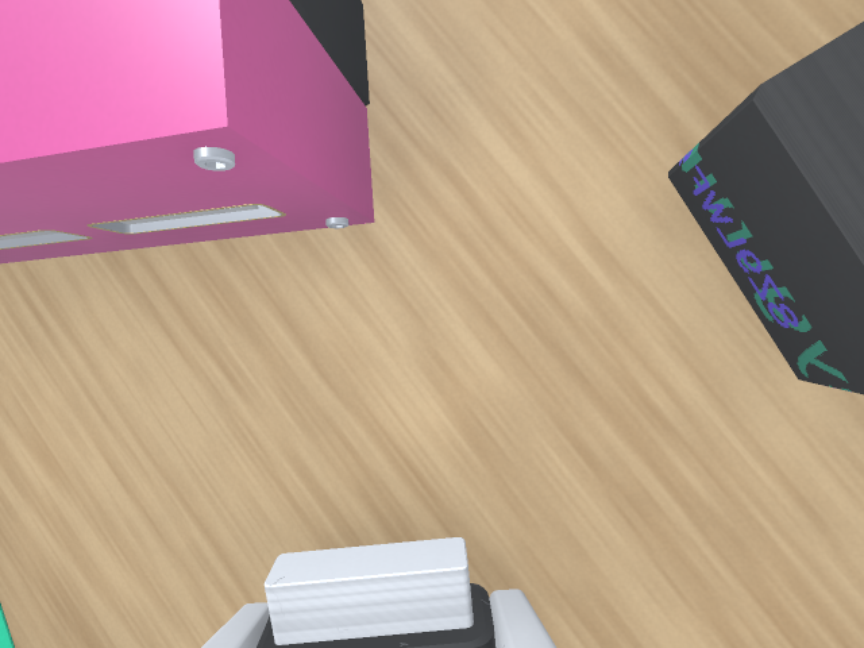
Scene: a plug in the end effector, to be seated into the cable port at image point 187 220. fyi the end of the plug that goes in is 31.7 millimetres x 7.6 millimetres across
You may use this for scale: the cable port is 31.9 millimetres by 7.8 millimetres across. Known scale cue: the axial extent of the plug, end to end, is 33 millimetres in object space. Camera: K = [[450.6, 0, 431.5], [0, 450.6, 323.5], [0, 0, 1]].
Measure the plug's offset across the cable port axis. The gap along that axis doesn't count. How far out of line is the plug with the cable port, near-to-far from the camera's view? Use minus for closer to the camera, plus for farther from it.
-14.4 mm

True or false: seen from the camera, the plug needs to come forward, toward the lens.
False

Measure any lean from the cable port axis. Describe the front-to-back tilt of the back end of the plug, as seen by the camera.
Leaning away from the camera

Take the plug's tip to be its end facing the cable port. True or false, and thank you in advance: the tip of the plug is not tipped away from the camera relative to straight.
True

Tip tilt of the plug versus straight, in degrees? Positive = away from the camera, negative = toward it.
-8.4°

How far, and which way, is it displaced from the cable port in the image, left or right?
24.5 mm right

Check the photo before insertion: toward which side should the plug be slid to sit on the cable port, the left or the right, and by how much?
The left, 24.5 mm

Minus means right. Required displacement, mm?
24.5 mm

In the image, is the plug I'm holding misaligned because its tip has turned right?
No
